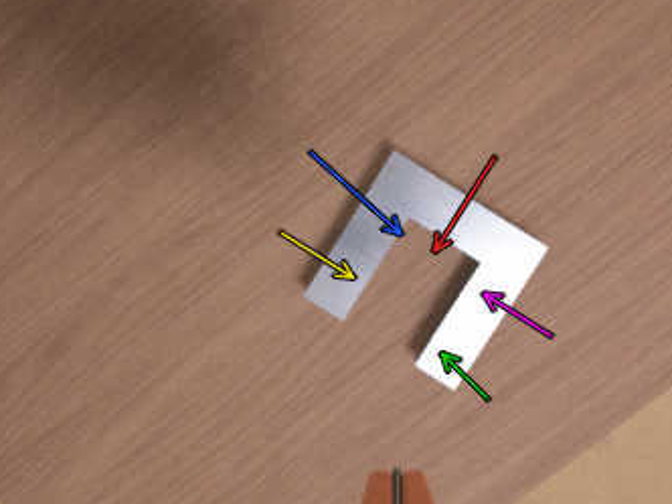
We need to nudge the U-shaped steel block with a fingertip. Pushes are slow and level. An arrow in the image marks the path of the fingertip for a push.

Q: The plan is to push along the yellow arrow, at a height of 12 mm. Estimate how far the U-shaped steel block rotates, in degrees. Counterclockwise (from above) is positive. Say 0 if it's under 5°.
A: 12
